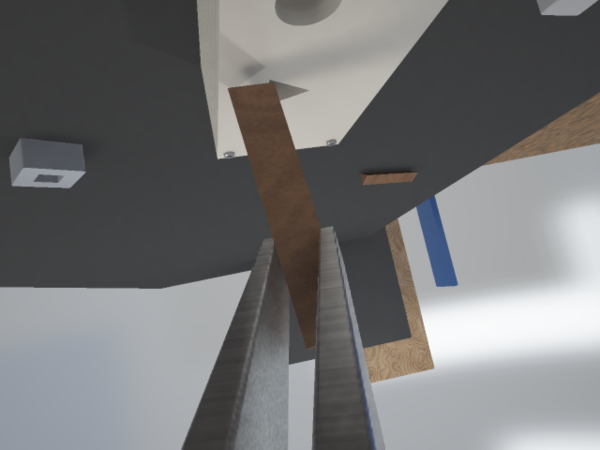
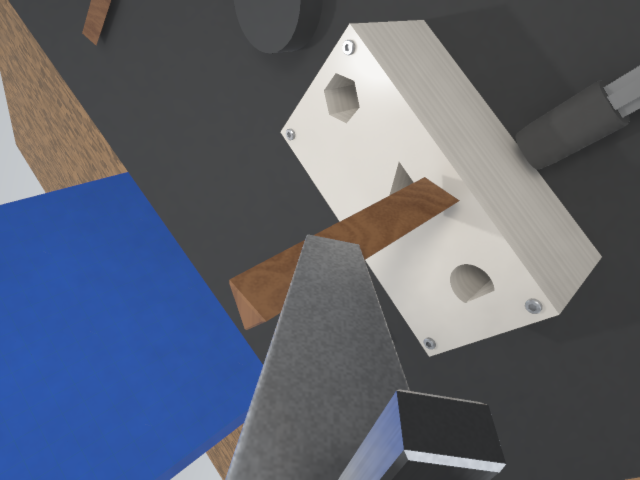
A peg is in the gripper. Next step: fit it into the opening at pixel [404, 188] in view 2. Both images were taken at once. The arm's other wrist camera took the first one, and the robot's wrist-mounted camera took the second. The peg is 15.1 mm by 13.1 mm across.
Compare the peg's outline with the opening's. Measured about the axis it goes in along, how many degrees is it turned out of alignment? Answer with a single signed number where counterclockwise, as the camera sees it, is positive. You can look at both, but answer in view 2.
+24.4 degrees
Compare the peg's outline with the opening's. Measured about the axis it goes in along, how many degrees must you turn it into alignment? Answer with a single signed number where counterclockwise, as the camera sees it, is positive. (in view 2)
-24.4 degrees
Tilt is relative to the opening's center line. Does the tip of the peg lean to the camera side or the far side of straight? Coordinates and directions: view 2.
It leans to the camera side, by 5.7°.
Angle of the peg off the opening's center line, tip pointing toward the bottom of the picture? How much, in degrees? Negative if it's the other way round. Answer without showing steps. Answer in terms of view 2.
-1.1
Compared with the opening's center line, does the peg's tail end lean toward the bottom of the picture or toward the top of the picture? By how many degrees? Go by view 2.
1.1° down
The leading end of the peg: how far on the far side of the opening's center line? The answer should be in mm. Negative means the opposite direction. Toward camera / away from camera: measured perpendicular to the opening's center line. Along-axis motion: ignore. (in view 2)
-15
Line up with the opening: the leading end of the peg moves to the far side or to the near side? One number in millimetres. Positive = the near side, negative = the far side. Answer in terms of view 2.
-15
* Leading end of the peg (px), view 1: (248, 91)
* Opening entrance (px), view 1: (281, 92)
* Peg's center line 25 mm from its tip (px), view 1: (271, 164)
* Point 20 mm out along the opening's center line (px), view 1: (292, 145)
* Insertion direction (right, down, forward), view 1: [-0.20, -0.97, 0.15]
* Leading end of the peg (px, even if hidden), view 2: (438, 197)
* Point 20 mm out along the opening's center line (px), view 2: (371, 204)
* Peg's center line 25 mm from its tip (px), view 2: (392, 225)
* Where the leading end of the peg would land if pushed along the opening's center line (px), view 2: (445, 194)
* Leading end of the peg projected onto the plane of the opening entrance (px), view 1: (245, 78)
